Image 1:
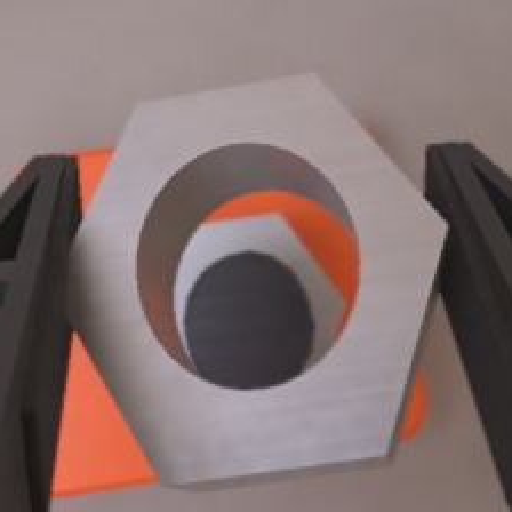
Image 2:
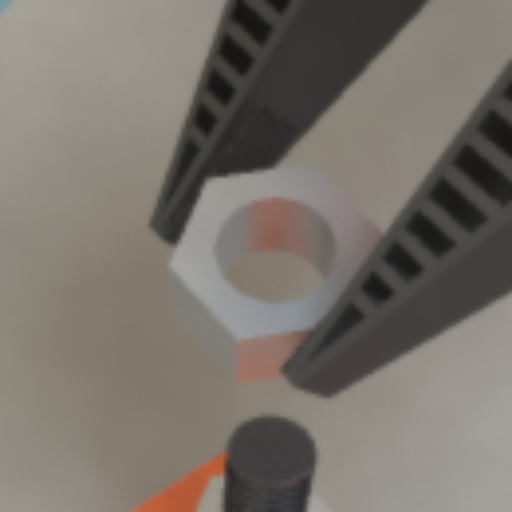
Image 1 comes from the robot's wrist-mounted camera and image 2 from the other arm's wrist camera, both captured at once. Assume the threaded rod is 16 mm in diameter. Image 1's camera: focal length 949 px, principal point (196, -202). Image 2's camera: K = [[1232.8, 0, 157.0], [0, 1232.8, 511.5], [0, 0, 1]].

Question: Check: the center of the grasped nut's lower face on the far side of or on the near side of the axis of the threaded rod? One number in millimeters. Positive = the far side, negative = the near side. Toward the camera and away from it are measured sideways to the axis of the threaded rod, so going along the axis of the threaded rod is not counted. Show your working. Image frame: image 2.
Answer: Leading end at (272, 299), threaded rod at (272, 448)
Gap along the axis ≈ 37.9 mm
Pushed straight on, it lands at (254, 454)
Its miss has a component of 7.5 px to the near side
Scale that way ≈ 4.62 px/mm
Offset = 7.5 / 4.62 = 1.6 mm
So: -1.6
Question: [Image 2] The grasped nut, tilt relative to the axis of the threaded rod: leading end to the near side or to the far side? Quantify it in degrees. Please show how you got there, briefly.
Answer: Leading end at (272, 299)
10 mm back along its center line: (274, 263)
If it were straight, that would be at (278, 249)
The difference has a component of 12.7 px to the near side
At about 5.07 px/mm, that's 12.7 / 5.07 = 2.5 mm
Its tail end leans asin(2.5 / 10) = 14° that way, so its leading end points to the far side
So: Far side, 14°
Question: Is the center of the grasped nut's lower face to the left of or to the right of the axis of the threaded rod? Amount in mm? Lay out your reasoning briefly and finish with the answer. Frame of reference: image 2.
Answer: Leading end at (272, 299), threaded rod at (272, 448)
Gap along the axis ≈ 37.9 mm
Pushed straight on, it lands at (254, 454)
Its miss has a component of 16.7 px left
Scale that way ≈ 5.81 px/mm
Offset = 16.7 / 5.81 = 2.9 mm
So: Left, 2.9 mm
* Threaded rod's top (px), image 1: (249, 324)
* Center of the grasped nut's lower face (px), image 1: (270, 293)
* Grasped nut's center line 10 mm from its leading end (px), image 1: (253, 268)
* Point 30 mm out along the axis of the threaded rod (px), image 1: (260, 334)
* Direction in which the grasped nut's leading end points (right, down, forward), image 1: [0.19, 0.60, 0.78]
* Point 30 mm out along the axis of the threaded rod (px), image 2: (287, 330)
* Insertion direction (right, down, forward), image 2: [0.00, 0.56, 0.83]
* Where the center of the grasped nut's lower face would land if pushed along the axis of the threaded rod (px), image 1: (253, 293)
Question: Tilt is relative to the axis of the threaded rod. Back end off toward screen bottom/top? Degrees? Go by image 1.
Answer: Toward screen top, 10°
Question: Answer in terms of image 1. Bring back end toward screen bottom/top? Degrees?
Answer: Toward screen bottom, 10°
